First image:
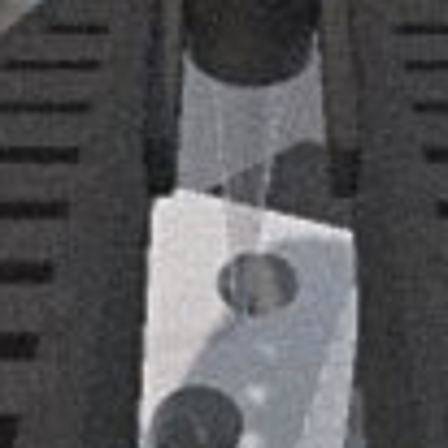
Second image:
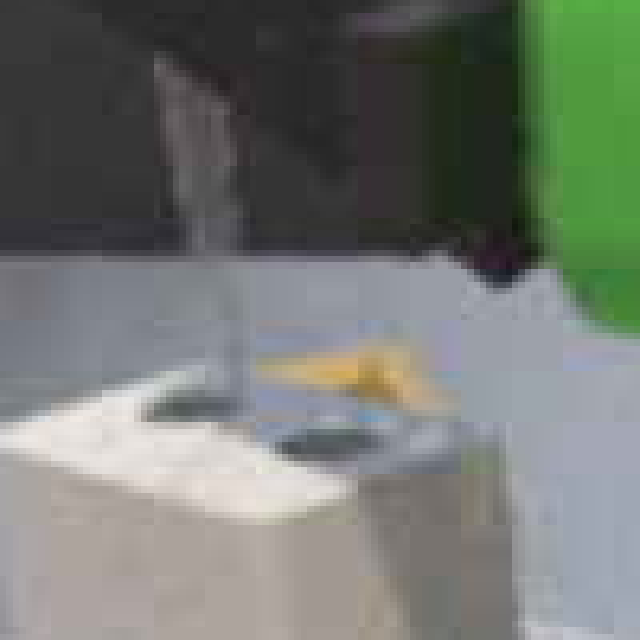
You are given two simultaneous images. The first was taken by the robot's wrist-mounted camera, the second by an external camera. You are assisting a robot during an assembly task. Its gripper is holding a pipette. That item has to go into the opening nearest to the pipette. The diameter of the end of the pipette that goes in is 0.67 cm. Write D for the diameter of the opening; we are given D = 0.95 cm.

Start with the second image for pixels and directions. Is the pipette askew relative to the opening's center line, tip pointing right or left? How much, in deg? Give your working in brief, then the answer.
Tip at [235, 408]
20 mm back along its center line: [204, 177]
If it were straight, that would be at [205, 178]
The difference has a component of 1.1 px left
At about 12.08 px/mm, that's 1.1 / 12.08 = 0.1 mm
Its rear end leans asin(0.1 / 20) = 0° that way
Answer: 0 deg

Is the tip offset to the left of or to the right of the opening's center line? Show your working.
Tip at [235, 408], opening at [192, 409]
Gap along the axis ≈ 1.0 mm
Pushed straight in, it lands at [237, 420]
Its miss has a component of 42.5 px right
Scale that way ≈ 11.76 px/mm
Offset = 42.5 / 11.76 = 3.6 mm
Answer: Right

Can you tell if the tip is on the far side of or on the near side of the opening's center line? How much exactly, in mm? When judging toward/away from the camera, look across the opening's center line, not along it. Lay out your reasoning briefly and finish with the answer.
The second image: tip at [235, 408], opening at [192, 409]
The first image: tip at [240, 319], opening at [257, 282]
Let g be the gap along the axis, d the offset away from the second image's camera, and s the offset to the right in the second image
s ≈ 3.6 mm
In the second image it looks -0.4 mm out along the axis: 0.96 g + 0.27 d = -0.4
In the first image it looks -1.7 mm across the axis (right is positive): 0.78 d + 0.63 s = -1.7
Solving: g = 1.0 mm, d = -5.1 mm
Answer: Near side, 5.1 mm
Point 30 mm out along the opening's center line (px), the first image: [262, 81]
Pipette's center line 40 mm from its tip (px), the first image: [251, 23]
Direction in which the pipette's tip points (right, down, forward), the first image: [-0.03, 0.81, 0.59]
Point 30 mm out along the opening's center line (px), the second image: [147, 66]
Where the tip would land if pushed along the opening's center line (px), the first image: [240, 325]

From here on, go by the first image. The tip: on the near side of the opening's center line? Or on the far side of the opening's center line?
Near side

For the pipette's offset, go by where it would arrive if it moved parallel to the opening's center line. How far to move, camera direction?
6.0 mm away from the camera.
